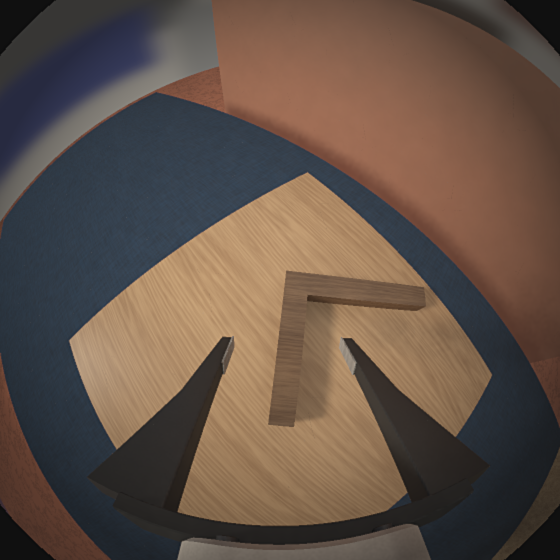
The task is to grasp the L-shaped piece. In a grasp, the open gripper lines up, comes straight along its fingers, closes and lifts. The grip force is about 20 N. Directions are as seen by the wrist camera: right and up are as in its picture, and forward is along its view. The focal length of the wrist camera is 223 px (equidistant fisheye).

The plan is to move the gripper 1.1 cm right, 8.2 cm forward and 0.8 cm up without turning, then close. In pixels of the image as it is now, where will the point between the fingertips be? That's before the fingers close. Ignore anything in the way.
(295, 312)

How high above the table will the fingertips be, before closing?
1.1 cm

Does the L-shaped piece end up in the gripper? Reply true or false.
true
